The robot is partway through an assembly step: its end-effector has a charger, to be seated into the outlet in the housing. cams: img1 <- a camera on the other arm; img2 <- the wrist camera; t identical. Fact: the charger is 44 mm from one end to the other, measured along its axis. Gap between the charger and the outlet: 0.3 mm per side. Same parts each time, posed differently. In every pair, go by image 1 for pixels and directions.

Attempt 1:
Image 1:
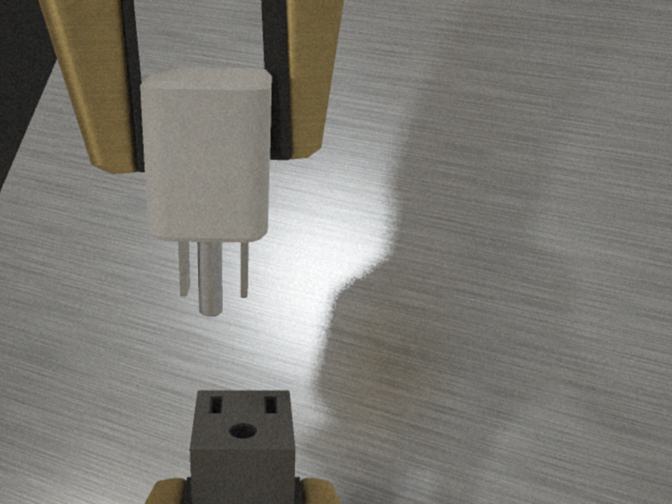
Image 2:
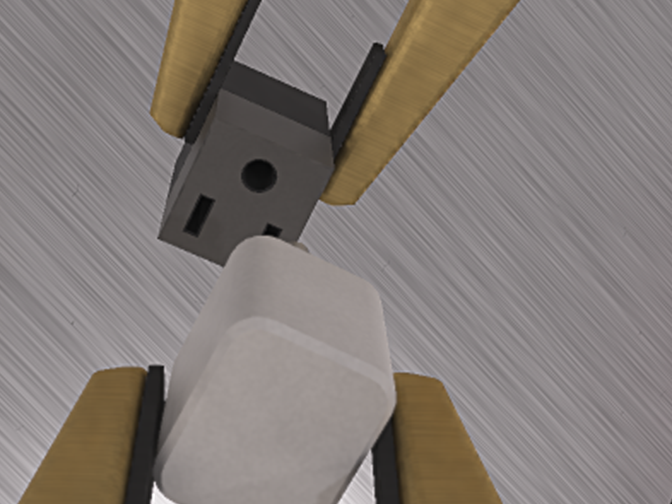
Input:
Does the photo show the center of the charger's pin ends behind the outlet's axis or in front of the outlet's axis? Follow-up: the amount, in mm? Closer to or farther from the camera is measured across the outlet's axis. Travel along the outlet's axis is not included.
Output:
0 mm

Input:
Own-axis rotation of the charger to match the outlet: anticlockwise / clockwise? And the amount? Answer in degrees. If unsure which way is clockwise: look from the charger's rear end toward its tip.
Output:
Anticlockwise, 2 deg

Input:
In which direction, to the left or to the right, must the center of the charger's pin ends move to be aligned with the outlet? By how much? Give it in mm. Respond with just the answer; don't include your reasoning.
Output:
Right, 6 mm

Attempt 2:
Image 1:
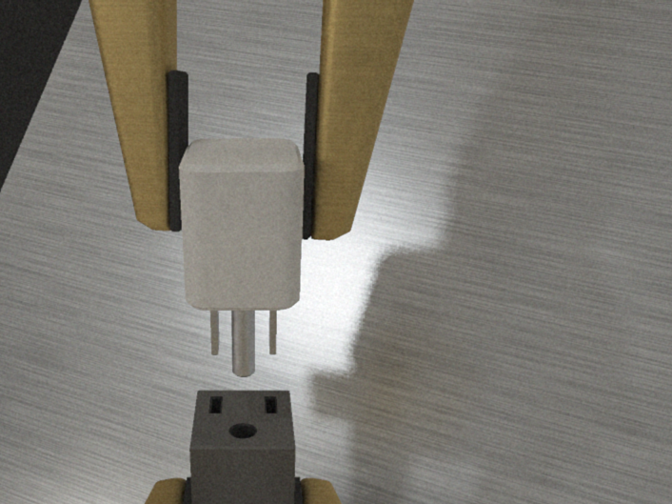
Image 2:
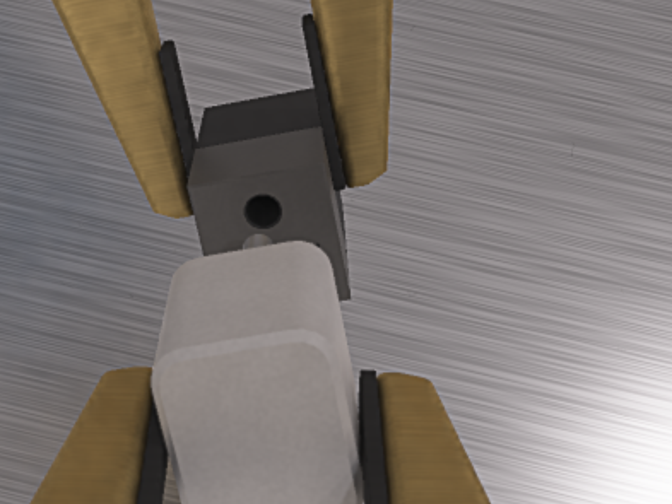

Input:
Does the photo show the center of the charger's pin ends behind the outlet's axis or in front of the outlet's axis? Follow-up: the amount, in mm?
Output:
0 mm

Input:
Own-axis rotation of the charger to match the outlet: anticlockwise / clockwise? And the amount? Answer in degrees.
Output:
0 deg

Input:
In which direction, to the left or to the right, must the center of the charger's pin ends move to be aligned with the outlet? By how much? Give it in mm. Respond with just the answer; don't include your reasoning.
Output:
0 mm

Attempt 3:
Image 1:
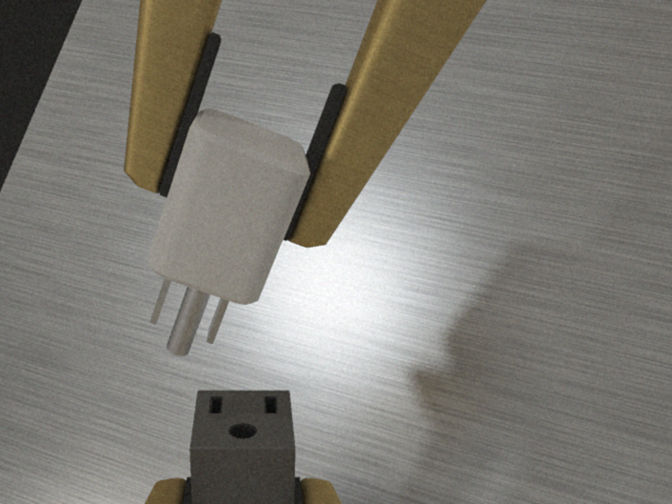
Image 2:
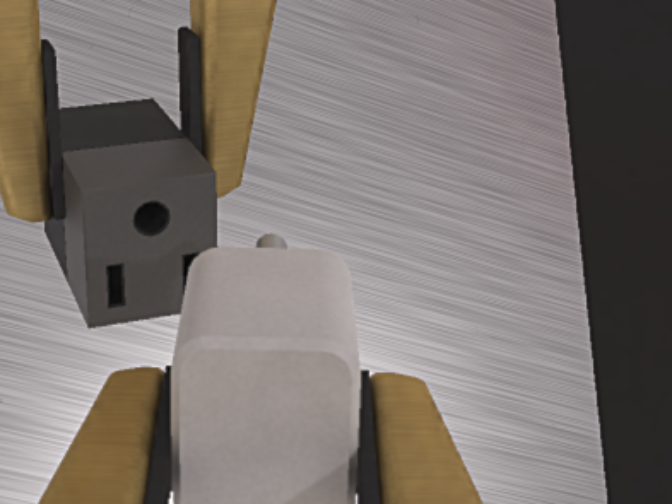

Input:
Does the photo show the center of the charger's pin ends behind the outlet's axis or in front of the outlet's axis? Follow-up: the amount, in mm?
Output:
In front, 1 mm

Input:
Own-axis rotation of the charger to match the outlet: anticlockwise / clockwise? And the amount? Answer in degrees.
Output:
Anticlockwise, 1 deg

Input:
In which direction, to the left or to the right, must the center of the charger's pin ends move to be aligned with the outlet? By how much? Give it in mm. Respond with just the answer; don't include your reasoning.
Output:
Right, 13 mm

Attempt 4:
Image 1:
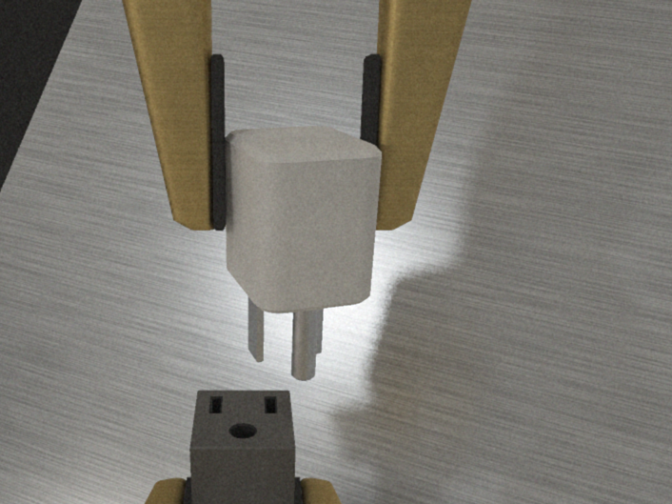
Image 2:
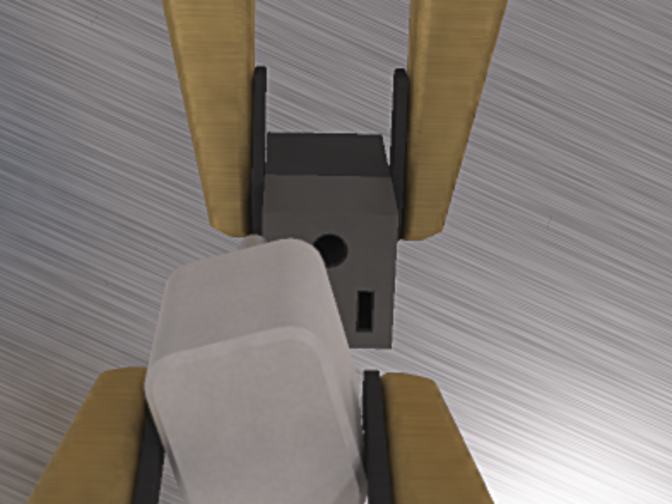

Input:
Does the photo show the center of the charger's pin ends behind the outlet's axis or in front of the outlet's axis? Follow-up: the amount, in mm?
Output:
In front, 8 mm

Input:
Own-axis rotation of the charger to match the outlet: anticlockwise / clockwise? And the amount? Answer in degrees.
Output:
Clockwise, 17 deg

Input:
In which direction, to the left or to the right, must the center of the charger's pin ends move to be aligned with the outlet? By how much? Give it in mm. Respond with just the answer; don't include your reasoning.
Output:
Left, 10 mm

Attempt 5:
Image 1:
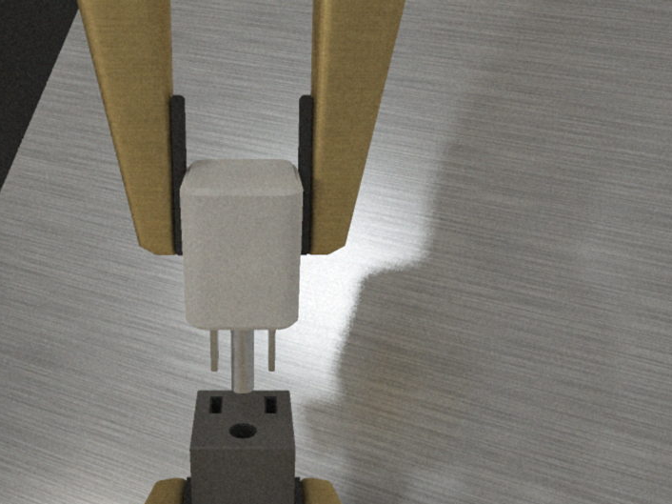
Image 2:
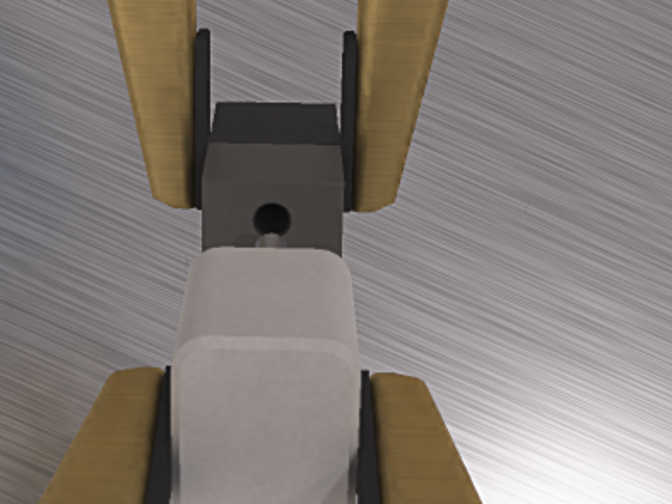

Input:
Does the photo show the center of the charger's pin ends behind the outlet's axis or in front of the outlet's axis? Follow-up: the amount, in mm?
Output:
0 mm

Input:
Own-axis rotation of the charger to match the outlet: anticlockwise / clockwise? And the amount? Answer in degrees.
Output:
0 deg

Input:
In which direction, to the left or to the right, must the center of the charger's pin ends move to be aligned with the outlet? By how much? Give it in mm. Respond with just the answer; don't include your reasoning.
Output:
0 mm

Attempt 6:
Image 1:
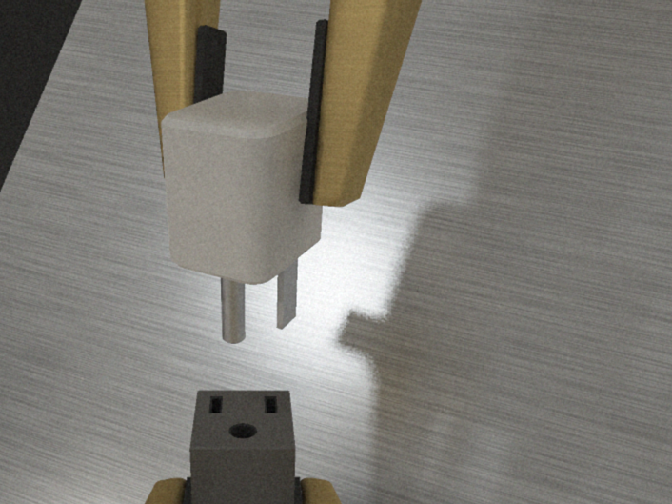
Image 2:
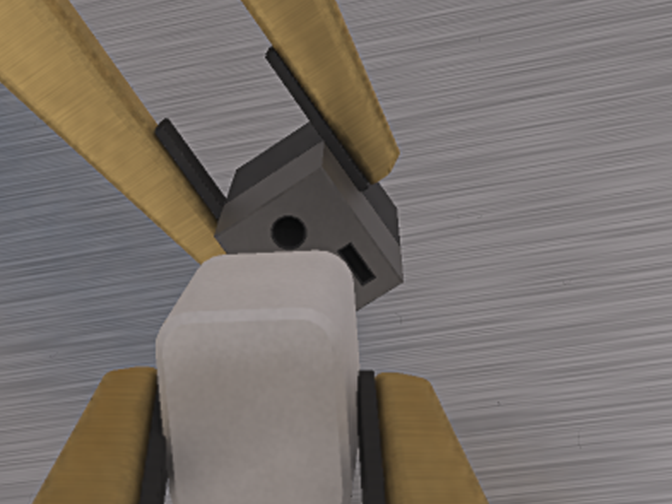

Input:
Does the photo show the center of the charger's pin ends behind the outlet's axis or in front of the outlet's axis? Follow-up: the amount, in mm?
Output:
In front, 1 mm

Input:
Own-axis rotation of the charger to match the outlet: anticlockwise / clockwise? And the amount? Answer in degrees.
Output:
Anticlockwise, 30 deg

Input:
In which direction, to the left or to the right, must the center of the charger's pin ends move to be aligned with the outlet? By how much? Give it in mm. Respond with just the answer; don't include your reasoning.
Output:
Left, 1 mm
